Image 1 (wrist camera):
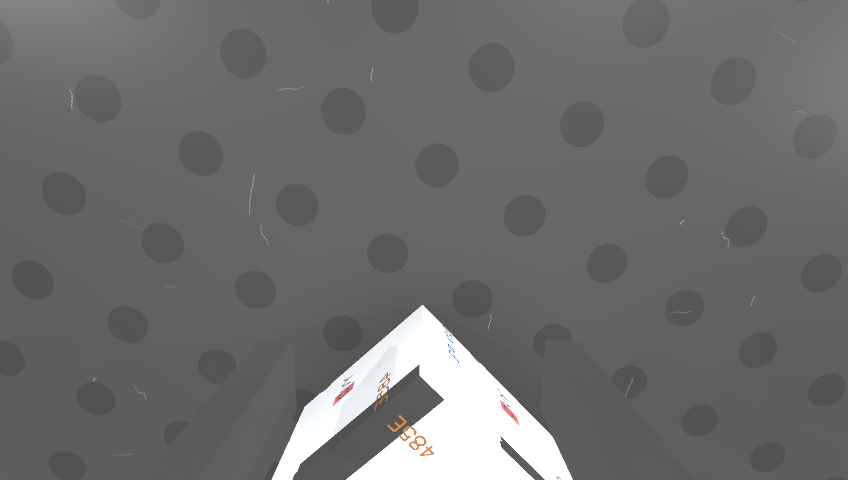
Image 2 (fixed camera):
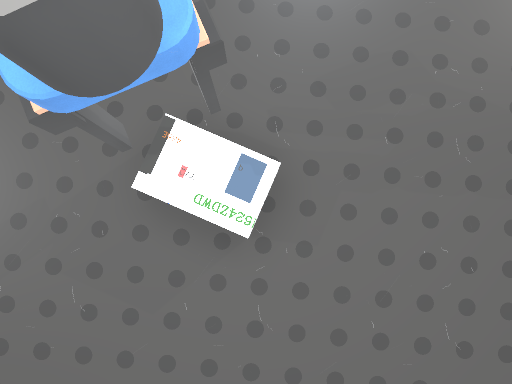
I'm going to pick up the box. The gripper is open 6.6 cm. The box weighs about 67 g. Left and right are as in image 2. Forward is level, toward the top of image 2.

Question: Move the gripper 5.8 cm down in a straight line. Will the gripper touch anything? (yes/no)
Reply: yes
